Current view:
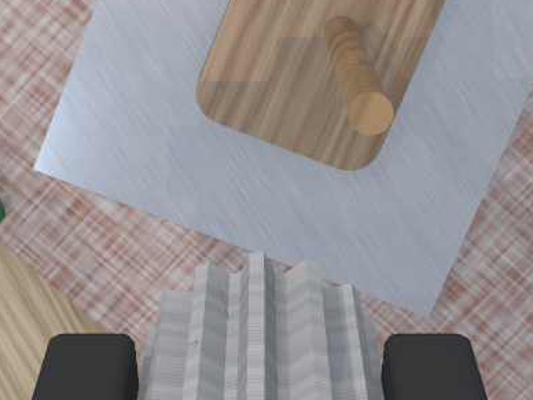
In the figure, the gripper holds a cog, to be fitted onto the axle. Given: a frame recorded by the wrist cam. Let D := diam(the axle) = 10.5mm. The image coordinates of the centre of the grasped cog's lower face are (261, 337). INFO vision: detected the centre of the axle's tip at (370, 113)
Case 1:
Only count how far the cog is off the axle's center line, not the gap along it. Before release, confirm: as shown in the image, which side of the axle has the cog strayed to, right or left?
Left
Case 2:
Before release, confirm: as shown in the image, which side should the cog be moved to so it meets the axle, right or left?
Right
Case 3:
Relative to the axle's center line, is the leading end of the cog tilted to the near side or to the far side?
Near side
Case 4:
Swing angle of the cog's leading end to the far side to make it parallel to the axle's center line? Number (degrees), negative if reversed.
14
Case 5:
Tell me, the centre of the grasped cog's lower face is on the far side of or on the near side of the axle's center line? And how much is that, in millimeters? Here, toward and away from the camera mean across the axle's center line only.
Near side, 13.1 mm
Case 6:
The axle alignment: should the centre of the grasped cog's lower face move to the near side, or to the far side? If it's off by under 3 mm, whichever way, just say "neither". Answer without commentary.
Far side
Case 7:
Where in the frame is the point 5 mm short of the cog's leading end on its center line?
(261, 384)
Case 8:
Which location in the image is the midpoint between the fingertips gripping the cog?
(259, 395)
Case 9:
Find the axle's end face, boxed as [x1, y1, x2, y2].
[348, 91, 393, 135]
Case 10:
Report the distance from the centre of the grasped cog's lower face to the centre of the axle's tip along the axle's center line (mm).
71.9 mm
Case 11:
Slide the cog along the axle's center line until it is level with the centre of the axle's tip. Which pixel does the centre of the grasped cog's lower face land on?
(260, 79)
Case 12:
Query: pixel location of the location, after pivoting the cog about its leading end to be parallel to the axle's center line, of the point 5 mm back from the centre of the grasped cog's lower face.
(262, 375)
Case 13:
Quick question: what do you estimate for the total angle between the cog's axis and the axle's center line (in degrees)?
14°
